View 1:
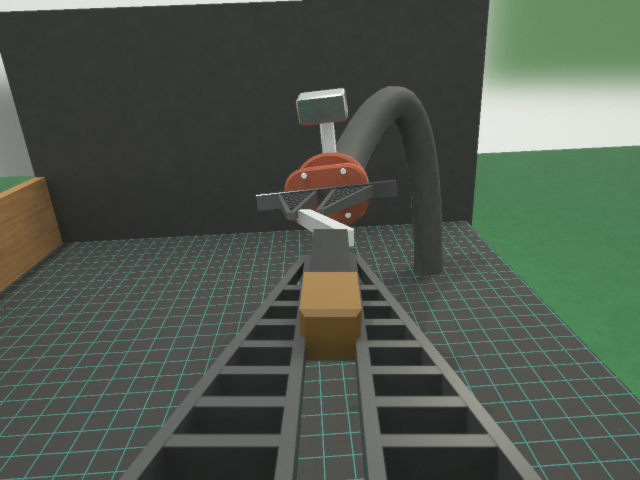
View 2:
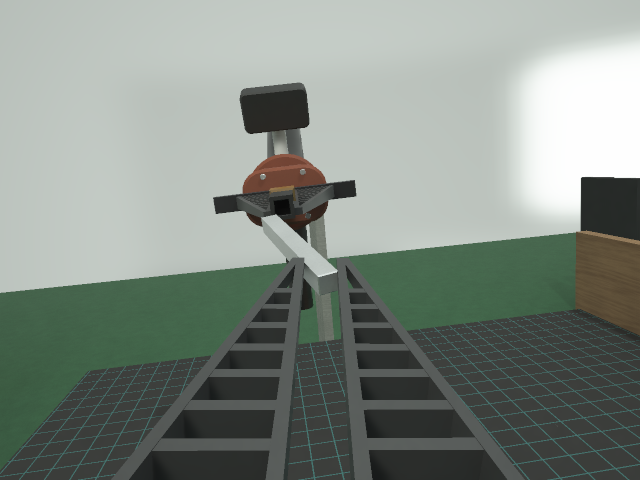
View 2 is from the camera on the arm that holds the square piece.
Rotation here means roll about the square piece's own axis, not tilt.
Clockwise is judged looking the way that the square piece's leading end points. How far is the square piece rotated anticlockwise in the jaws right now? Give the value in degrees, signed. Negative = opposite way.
7
